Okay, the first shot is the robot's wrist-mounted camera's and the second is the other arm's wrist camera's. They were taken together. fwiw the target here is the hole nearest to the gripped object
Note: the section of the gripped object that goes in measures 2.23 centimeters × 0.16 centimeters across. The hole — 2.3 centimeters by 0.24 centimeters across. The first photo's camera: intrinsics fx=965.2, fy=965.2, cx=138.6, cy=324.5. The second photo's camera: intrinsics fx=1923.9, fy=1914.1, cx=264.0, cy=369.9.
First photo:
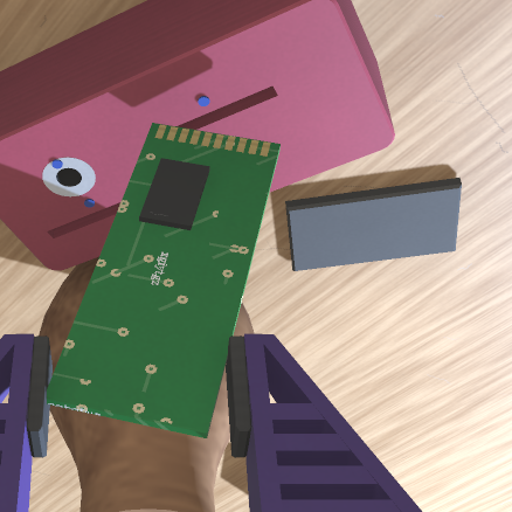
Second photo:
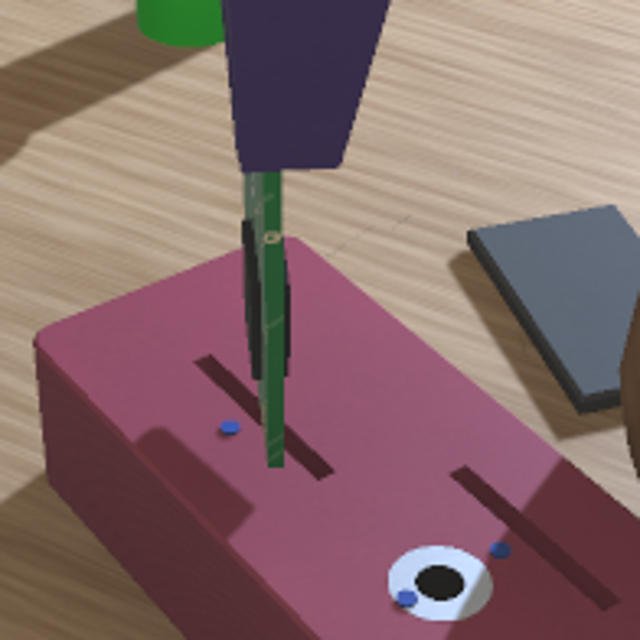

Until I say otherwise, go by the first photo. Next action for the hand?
Swing the gripped object's back end 14 deg right and 4 deg away from the camera, pivoting on its tip. Twist it 29 deg counterclockwise, as seen from its back end. Then slide it straight in.
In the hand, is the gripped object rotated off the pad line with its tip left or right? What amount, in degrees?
right, 14 deg
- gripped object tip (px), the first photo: (215, 136)
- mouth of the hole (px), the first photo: (213, 116)
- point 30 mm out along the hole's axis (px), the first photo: (223, 243)
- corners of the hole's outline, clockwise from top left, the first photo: (152, 136), (272, 85), (278, 95), (158, 145)
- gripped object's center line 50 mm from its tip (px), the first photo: (143, 359)
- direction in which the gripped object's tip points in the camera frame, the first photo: [0.25, -0.74, 0.62]
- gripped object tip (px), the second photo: (264, 378)
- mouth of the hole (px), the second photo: (262, 414)
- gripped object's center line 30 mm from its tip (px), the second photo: (261, 185)
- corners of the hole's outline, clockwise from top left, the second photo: (192, 361), (211, 353), (336, 471), (317, 480)
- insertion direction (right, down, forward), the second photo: [0.00, 0.77, 0.64]
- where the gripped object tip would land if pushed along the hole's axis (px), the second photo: (264, 413)
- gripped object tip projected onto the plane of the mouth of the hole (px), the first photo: (214, 117)
